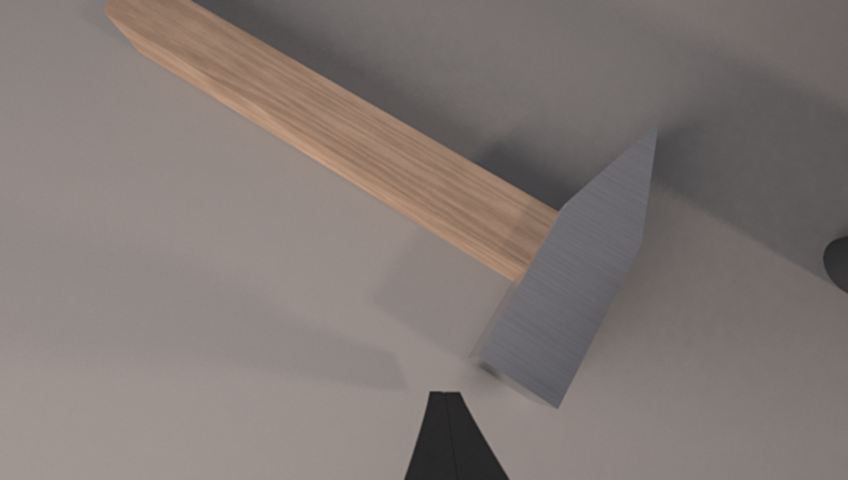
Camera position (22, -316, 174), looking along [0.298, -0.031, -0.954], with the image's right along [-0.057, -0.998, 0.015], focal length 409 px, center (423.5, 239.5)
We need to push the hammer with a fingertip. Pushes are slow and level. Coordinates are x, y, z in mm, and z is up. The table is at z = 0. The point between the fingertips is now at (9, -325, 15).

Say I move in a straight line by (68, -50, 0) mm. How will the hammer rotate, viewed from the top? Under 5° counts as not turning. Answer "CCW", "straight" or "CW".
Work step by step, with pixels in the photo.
The push goes from (444, 405) to (551, 220).
In the photo, it goes mostly up.
The center of mass is at (535, 254).
The push's line passes through the center of mass.
Pushing up, through the center of mass, slides it with almost no turn.
Answer: straight

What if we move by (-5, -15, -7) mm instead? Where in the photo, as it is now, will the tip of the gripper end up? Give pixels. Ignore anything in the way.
(484, 416)
